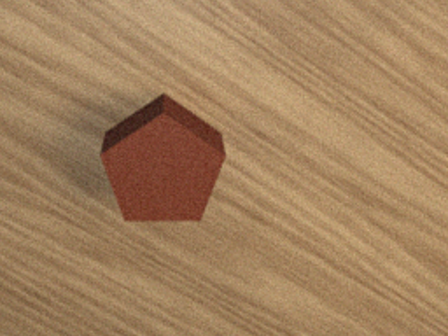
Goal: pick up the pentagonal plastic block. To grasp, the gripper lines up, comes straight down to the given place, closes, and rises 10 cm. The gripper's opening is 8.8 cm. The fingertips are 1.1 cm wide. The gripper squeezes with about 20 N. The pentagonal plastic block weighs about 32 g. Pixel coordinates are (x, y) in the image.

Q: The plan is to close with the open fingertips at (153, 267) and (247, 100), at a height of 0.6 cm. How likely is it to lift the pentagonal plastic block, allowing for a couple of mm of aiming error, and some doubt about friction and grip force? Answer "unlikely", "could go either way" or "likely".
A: likely
